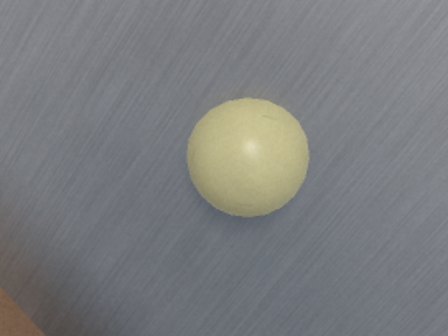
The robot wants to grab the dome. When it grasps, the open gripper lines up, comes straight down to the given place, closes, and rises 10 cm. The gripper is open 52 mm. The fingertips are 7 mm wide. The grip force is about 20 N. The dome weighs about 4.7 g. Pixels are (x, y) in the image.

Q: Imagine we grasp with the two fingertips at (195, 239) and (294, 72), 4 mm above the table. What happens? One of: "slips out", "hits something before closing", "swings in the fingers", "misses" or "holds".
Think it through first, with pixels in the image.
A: Way in: clear.
The fingers overlap it by 12 mm from their tips.
Width at the pads: 29 mm
Once gripped, the pads press on it about 15° from head-on.
Weight: about 4.7 g
Center of mass: (248, 165), 1 mm horizontally from the middle of where it's gripped
The pads can hold that.
Answer: holds
